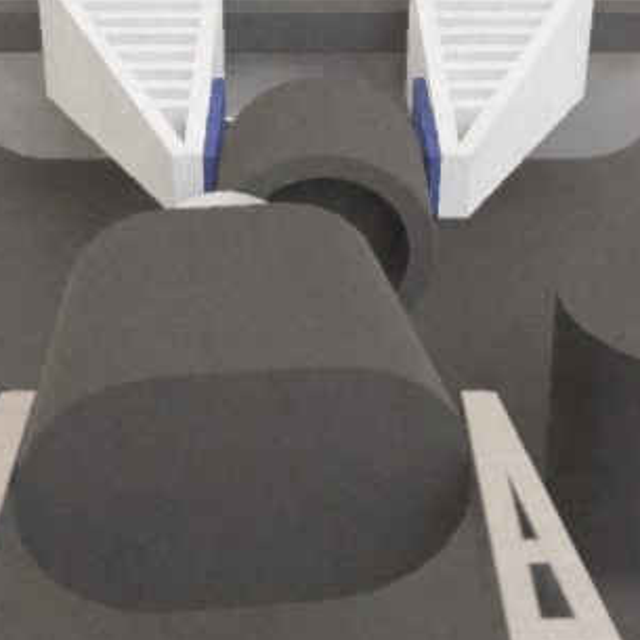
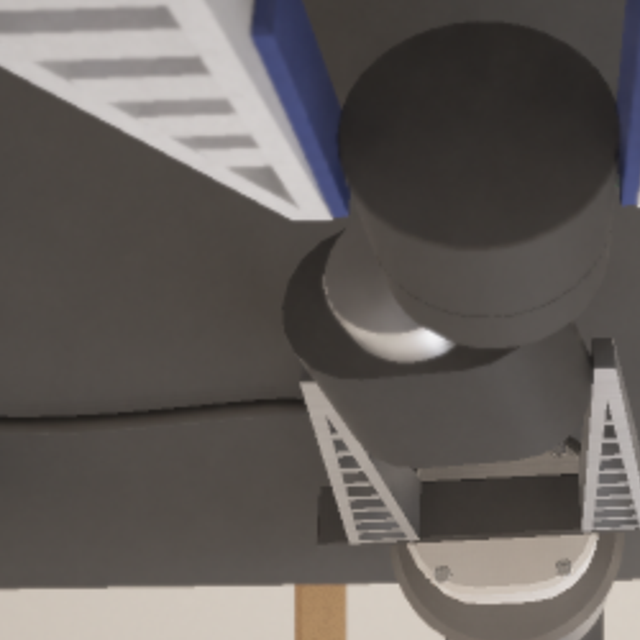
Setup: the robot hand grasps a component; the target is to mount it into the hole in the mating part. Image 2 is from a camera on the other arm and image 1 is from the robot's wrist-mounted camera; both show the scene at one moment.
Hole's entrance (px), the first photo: (323, 253)
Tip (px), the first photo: (221, 260)
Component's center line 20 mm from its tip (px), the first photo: (231, 351)
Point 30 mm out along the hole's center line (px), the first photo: (329, 393)
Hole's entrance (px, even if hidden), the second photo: (495, 246)
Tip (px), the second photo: (398, 266)
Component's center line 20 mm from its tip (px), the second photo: (434, 329)
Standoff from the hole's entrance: 0.0029 m
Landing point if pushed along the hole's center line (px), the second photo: (394, 255)
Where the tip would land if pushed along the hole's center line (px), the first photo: (222, 248)
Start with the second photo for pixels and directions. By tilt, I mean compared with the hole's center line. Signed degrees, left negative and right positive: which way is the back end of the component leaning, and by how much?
+6°
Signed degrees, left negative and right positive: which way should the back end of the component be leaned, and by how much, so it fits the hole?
-6°
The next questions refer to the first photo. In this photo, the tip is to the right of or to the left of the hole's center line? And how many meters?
0.0132 m left
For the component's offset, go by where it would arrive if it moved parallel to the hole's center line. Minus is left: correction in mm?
13.2 mm
